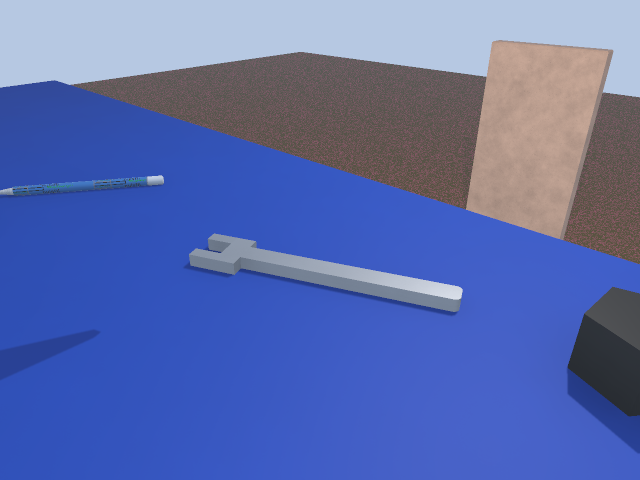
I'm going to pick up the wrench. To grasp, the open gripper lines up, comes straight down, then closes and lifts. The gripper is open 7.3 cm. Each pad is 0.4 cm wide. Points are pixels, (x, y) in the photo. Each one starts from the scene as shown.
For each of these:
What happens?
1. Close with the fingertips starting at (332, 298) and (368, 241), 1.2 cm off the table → The fingers miss it, and close on air.
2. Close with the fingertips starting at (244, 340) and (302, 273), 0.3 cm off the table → A finger hits the wrench on the way in.
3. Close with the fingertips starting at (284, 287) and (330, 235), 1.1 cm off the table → The fingers miss it, and close on air.
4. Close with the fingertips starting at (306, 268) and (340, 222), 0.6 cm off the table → A finger hits the wrench on the way in.
